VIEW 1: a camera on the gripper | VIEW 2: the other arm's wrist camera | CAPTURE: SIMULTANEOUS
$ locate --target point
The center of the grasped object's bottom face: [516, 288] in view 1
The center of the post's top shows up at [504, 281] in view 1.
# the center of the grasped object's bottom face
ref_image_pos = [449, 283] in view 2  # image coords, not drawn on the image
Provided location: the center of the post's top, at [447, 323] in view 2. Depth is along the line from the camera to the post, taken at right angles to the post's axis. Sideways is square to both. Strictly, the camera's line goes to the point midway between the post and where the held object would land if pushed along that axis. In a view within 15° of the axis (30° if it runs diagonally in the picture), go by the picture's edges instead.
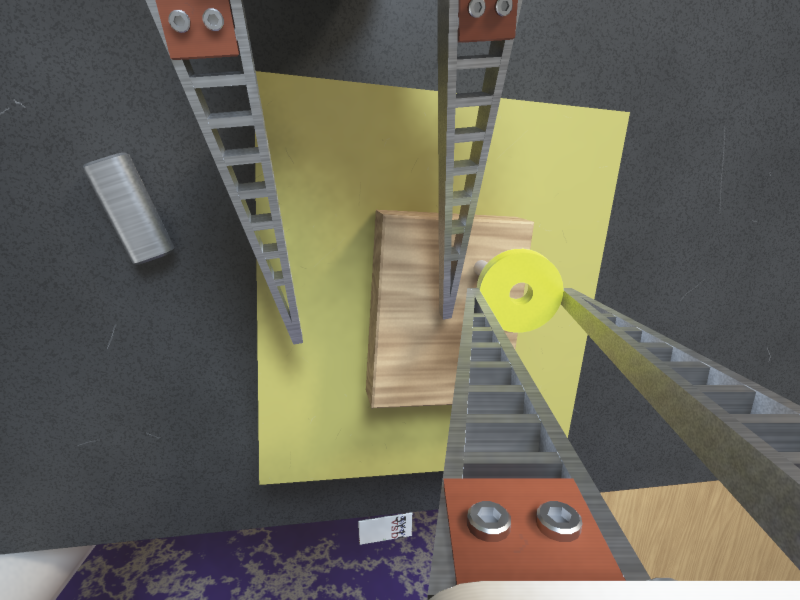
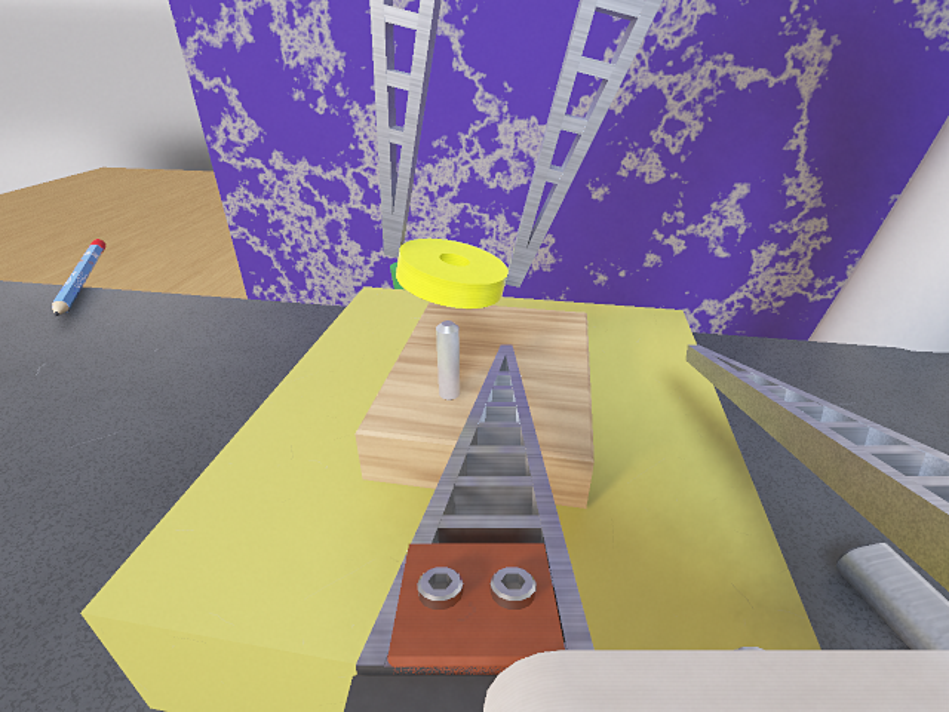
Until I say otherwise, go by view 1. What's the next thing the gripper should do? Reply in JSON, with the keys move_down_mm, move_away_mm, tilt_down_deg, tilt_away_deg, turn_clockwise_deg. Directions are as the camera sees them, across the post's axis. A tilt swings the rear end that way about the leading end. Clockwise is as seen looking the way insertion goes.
{"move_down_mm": 0.3, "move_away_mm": 1.4, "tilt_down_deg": -8, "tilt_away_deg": 10, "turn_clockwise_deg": 0}

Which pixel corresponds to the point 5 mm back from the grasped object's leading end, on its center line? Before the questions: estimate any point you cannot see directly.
[520, 292]

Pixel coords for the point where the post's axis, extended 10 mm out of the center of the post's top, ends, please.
[516, 289]

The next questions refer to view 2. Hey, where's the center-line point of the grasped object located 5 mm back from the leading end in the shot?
[453, 265]

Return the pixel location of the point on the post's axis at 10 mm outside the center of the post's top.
[446, 288]

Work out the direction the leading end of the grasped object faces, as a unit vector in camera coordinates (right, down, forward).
[-0.22, 0.83, 0.52]

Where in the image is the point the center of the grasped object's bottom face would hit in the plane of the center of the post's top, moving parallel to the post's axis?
[450, 325]

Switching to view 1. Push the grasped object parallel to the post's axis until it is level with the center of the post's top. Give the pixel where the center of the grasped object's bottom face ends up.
[502, 279]
